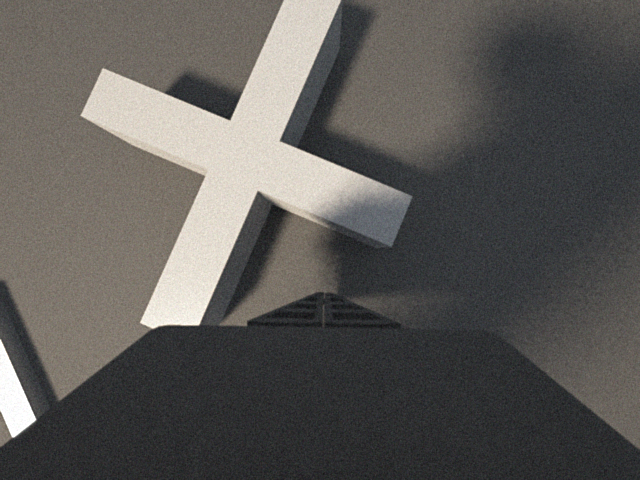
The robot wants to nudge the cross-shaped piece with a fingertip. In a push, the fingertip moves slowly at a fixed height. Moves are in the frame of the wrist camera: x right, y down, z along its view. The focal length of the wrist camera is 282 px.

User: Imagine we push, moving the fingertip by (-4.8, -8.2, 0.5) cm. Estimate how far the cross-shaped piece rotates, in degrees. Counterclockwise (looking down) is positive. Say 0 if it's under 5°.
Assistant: -9

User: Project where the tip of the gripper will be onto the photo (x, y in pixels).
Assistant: (225, 137)
